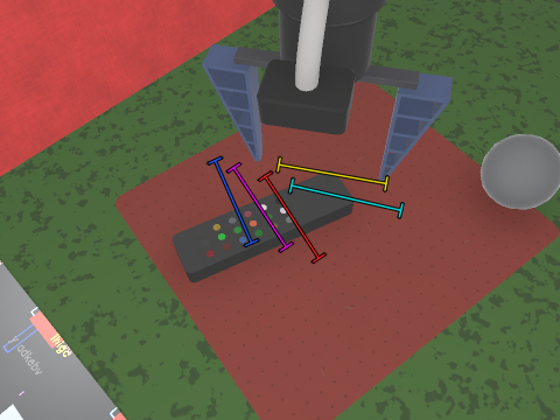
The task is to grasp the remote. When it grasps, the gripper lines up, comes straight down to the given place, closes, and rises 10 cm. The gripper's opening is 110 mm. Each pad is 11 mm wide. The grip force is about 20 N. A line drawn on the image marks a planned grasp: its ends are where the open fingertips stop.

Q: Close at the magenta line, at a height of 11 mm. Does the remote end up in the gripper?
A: Yes.
